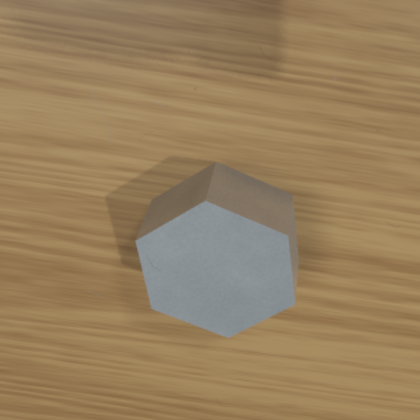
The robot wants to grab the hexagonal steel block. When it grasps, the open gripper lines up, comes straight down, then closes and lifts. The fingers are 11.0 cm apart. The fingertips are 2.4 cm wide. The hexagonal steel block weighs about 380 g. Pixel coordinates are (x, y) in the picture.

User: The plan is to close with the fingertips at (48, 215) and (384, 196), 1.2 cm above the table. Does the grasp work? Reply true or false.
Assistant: true
